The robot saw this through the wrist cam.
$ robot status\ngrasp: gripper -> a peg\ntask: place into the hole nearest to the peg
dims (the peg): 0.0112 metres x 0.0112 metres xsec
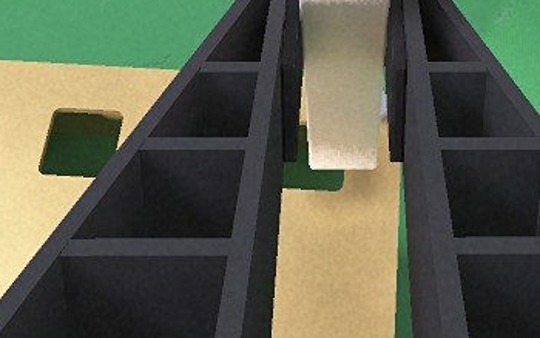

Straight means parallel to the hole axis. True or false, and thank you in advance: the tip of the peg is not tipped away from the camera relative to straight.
False
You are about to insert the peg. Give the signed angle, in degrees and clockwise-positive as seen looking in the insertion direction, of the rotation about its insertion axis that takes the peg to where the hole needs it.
+4°
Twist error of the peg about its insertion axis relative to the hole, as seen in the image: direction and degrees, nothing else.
counterclockwise 4°
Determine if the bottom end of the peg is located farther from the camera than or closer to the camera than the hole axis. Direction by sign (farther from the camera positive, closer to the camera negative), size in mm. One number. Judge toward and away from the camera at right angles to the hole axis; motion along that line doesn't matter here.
-0.9
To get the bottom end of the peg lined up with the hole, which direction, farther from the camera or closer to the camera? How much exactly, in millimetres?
0.9 mm farther
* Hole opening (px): (309,155)
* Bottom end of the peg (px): (343,137)
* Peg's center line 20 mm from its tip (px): (343,85)
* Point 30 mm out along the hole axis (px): (304,72)
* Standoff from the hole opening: 8.6 mm
